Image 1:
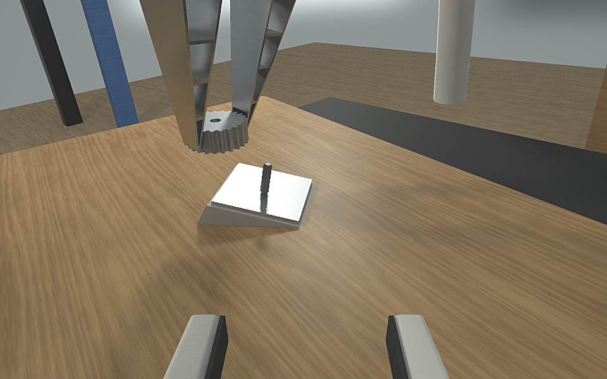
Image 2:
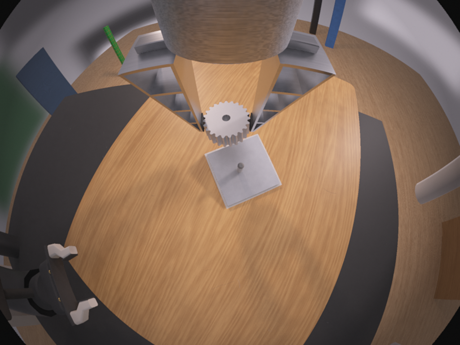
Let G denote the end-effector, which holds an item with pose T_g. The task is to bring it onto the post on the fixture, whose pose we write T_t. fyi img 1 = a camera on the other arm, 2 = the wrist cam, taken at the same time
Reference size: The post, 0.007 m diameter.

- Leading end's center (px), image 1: [218, 141]
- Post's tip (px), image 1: [267, 164]
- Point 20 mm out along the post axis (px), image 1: [271, 140]
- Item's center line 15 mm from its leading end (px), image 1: [215, 123]
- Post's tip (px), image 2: [240, 165]
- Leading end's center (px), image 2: [227, 127]
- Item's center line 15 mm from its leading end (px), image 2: [226, 119]
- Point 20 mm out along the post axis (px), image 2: [242, 160]
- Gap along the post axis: 8.5 mm
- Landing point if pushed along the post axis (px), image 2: [227, 131]
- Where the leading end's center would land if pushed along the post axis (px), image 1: [217, 151]

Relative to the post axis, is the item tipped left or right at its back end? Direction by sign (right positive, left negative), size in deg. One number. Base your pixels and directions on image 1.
-10

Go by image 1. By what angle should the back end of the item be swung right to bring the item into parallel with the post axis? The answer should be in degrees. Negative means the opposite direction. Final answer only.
10

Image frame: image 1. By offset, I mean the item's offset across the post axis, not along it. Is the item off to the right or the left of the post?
It's off to the left.

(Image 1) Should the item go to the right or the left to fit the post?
It should go to the right.

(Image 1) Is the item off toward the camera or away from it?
away

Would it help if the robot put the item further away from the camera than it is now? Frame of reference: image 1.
No

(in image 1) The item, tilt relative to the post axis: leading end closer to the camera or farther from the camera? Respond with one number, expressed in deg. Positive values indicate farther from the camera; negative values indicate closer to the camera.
-2

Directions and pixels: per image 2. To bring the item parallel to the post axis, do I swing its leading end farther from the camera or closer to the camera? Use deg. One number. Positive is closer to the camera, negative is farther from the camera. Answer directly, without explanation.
-8

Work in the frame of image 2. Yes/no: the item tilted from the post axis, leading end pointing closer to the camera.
Yes

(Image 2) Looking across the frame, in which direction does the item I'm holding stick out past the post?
To the left.

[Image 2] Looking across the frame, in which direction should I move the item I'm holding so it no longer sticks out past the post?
To the right.

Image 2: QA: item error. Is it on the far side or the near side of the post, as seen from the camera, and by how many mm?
Far side, 36.6 mm
